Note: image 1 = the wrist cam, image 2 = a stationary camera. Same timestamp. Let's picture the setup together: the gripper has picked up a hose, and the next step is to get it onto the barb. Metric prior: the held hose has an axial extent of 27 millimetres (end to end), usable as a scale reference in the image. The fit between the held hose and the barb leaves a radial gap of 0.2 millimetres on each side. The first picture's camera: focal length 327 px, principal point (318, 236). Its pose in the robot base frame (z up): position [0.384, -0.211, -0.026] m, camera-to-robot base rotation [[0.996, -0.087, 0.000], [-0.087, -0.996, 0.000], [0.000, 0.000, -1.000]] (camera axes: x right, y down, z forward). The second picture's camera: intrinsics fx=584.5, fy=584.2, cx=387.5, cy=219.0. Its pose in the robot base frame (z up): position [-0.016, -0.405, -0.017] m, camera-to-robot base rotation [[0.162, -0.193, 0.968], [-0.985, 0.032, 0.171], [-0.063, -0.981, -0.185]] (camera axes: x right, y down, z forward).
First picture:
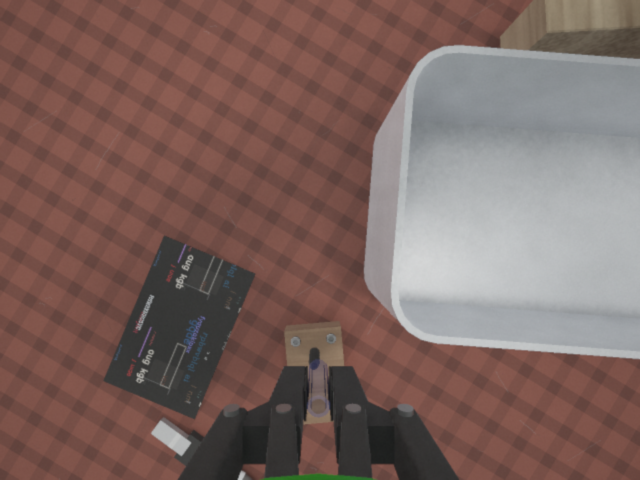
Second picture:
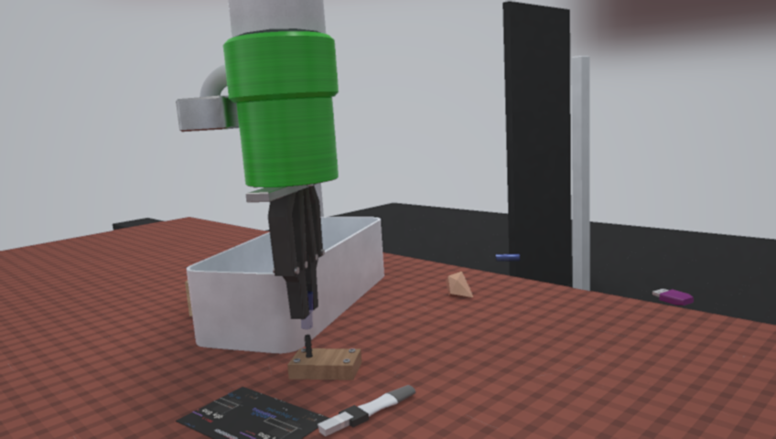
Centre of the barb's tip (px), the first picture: (314, 365)
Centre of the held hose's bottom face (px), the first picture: (318, 368)
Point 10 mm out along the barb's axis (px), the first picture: (313, 374)
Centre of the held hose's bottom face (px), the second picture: (306, 327)
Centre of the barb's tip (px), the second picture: (307, 335)
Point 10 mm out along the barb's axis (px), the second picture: (306, 322)
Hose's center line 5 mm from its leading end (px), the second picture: (306, 321)
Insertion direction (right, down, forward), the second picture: [0.06, 0.98, 0.18]
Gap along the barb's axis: 5.4 mm
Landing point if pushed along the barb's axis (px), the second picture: (307, 334)
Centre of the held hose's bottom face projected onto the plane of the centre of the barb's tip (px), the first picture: (318, 363)

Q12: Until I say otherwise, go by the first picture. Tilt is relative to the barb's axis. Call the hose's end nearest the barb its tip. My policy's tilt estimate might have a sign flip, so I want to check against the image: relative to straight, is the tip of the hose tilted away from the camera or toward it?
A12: The tip is tilted toward the camera.

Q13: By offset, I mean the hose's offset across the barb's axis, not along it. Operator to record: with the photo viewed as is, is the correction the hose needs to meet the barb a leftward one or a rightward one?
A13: Leftward

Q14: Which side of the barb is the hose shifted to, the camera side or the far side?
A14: The camera side, 0.9 mm.

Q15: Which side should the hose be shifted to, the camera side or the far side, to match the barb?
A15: The far side, 0.9 mm.

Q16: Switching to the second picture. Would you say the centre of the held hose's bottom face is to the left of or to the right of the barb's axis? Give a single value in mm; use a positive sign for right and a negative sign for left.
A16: 0.0
